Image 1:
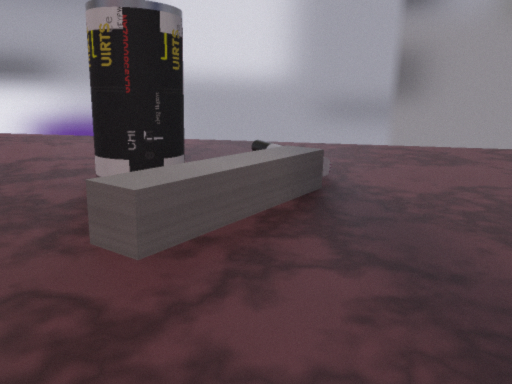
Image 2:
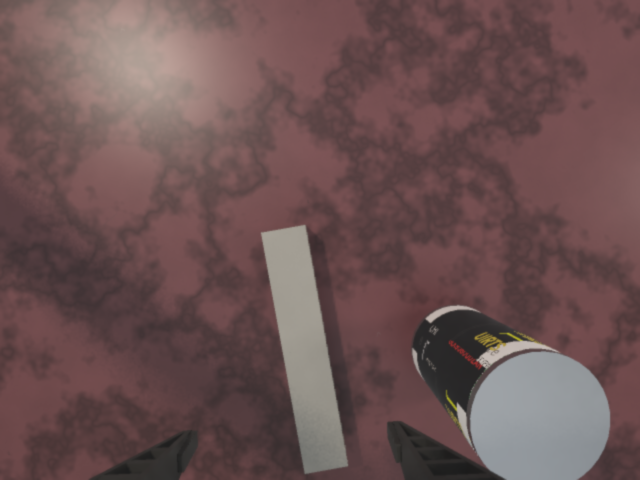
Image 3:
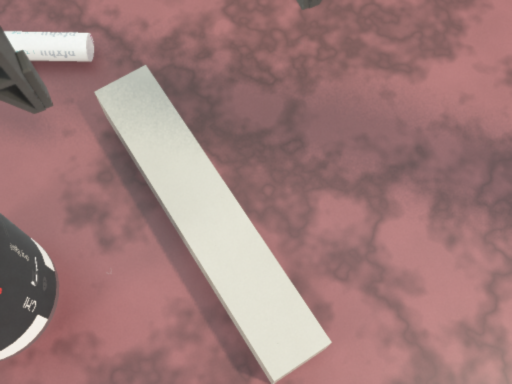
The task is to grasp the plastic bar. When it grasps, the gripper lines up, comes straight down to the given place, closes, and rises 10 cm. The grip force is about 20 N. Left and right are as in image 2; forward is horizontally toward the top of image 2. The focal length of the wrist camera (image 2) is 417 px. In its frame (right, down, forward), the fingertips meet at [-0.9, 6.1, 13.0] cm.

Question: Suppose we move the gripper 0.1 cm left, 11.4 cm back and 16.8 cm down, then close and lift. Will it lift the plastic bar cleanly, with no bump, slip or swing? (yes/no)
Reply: no
